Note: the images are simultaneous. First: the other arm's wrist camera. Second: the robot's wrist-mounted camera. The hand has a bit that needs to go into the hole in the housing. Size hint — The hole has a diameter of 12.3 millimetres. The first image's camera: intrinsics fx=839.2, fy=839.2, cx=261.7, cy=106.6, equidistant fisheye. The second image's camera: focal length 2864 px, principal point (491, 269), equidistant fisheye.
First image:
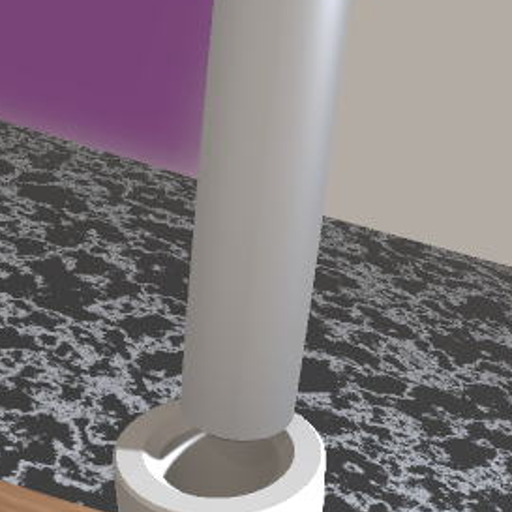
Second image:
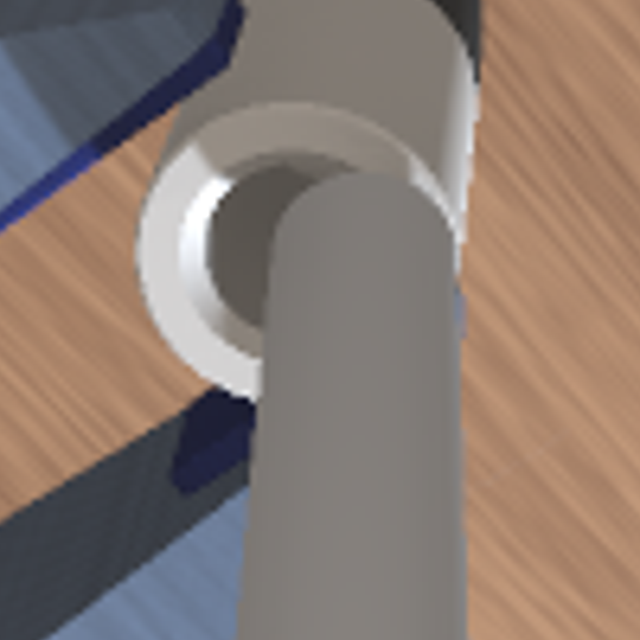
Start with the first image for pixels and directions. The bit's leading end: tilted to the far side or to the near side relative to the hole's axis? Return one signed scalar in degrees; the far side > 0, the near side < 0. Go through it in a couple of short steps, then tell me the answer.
If it were straight, the bit would be seen about 55° from end-on
It's seen about 54° from end-on
Its back end leans 55 - 54 = 1° to the near side, so its leading end points to the far side
Answer: 1
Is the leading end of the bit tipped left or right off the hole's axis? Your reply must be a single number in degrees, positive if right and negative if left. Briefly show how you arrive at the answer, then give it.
Leading end at (236, 414)
30 mm back along its center line: (266, 140)
If it were straight, that would be at (233, 138)
The difference has a component of 33.6 px right
At about 11.13 px/mm, that's 33.6 / 11.13 = 3.0 mm
Its back end leans asin(3.0 / 30) = 6° that way, so its leading end points left
Answer: -6
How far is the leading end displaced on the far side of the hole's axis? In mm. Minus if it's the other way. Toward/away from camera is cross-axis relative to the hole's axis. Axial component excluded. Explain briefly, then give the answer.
The first image: leading end at (236, 414), hole at (218, 449)
The second image: leading end at (364, 247), hole at (295, 260)
Let g be the gap along the axis, d the offset away from the first image's camera, and s the offset to the right in the first image
s ≈ 1.8 mm
In the first image it looks 3.6 mm out along the axis: 0.79 g + 0.61 d - 0.01 s = 3.6
In the second image it looks -1.9 mm out along the axis: 0.38 g - 0.74 d + 0.55 s = -1.9
Solving: g = 1.1 mm, d = 4.5 mm
Answer: 4.5
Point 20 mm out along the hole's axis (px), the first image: (214, 272)
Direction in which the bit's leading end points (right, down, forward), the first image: [-0.10, 0.96, 0.25]
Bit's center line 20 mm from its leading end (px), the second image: (359, 401)
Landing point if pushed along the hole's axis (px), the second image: (366, 240)
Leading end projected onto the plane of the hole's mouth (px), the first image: (236, 423)
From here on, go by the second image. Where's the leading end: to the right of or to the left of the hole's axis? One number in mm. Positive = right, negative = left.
4.2
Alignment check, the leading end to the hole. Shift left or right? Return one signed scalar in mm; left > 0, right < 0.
4.2
